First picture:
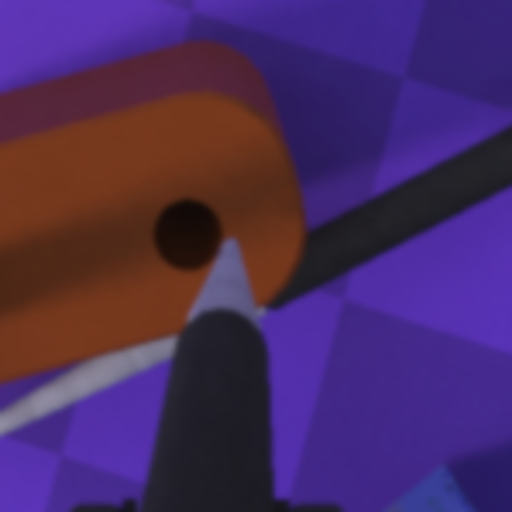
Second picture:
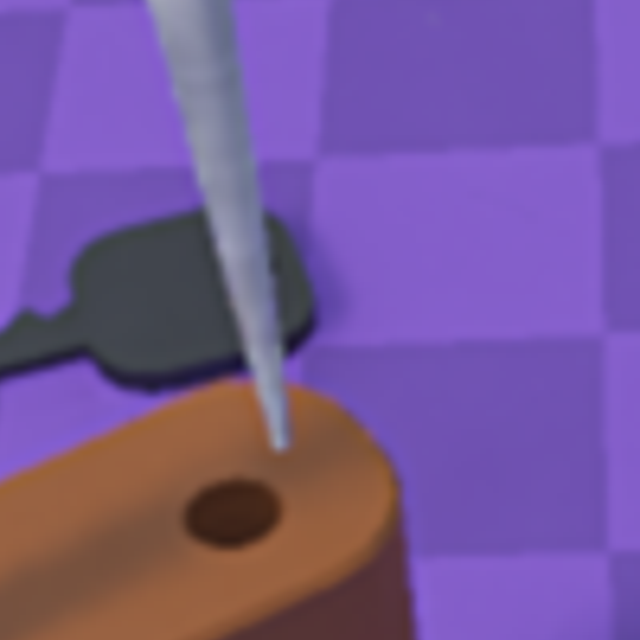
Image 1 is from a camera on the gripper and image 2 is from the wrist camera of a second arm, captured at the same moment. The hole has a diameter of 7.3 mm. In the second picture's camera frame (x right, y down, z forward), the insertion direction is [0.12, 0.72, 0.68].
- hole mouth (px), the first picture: (188, 235)
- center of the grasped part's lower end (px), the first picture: (231, 245)
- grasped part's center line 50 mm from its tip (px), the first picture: (221, 354)
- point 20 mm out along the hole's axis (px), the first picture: (187, 281)
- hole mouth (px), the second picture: (233, 513)
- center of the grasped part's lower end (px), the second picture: (283, 441)
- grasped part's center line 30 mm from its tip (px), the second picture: (210, 94)
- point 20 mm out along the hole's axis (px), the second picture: (197, 304)
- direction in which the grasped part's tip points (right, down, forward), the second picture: [0.16, 0.75, 0.64]
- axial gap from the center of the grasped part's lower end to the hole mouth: 5.6 mm
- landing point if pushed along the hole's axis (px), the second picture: (291, 497)
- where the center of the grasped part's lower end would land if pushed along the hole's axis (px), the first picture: (229, 233)
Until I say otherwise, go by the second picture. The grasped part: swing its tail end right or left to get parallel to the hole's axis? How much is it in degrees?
right, 2°
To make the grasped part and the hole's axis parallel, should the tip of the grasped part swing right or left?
left
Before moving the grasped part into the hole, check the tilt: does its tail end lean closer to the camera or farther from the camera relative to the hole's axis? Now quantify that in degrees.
farther, 3°
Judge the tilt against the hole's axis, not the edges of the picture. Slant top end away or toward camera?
toward
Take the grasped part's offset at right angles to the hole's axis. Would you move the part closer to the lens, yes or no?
Yes
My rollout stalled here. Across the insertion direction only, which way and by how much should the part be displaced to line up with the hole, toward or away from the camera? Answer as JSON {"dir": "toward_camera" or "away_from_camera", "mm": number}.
{"dir": "toward_camera", "mm": 0.7}
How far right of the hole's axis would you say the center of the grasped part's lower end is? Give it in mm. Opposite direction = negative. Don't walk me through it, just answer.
+4.3
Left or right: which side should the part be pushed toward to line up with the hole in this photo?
left
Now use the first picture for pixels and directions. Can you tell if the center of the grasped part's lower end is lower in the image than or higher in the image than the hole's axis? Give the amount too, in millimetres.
higher, 0.2 mm
